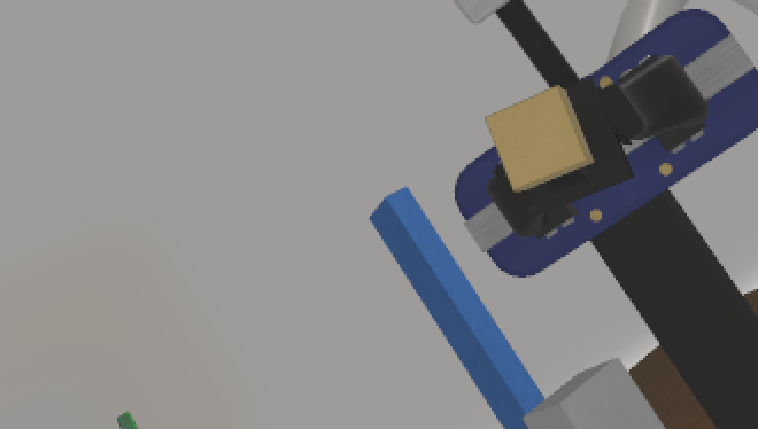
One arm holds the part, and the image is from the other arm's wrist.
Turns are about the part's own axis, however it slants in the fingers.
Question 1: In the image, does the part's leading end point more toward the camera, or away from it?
toward
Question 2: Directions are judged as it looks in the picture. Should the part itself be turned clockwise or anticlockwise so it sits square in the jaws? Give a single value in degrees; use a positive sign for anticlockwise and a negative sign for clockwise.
13
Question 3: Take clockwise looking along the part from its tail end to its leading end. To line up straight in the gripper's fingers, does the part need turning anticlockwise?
no
